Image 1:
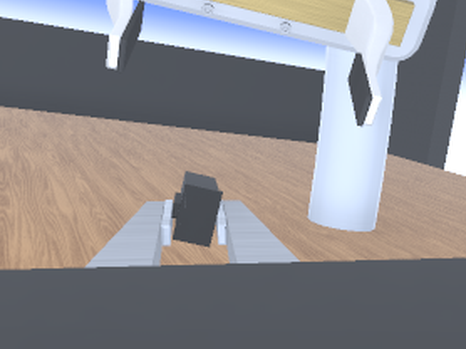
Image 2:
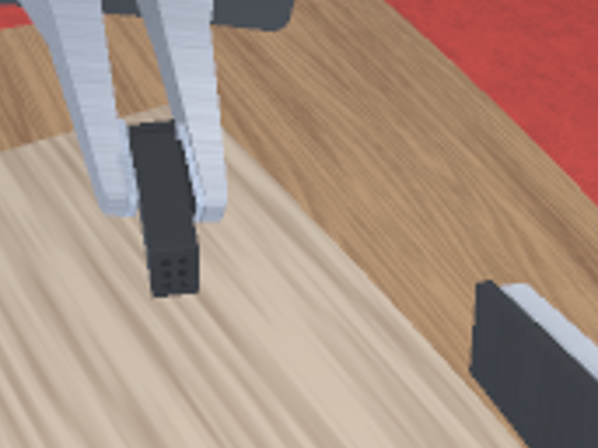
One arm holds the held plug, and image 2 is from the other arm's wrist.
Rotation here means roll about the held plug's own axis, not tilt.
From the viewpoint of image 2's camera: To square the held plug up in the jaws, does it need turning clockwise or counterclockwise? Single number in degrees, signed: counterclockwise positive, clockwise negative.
-14
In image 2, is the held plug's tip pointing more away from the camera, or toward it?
toward
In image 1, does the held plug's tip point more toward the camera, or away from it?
away
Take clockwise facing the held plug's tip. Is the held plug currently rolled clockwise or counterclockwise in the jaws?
counterclockwise
